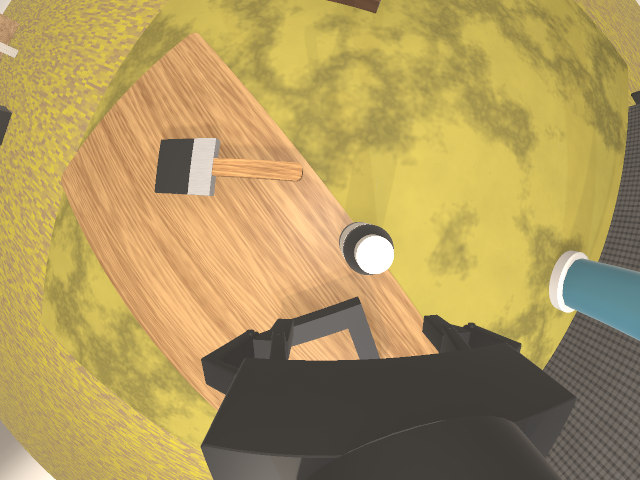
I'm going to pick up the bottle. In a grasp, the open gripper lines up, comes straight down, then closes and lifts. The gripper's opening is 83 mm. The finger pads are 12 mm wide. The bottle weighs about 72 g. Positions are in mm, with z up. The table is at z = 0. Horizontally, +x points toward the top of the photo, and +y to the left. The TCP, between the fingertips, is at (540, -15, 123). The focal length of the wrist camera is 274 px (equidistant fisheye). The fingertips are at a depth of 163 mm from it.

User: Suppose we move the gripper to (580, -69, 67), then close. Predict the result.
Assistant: A finger hits the bottle on the way in.

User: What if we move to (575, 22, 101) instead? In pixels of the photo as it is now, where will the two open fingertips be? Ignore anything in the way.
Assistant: (241, 265) and (363, 266)

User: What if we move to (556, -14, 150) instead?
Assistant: (285, 320) and (441, 315)

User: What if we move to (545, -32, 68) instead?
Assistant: (320, 294) and (419, 292)

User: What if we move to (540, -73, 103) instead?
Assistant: (379, 315) and (480, 307)
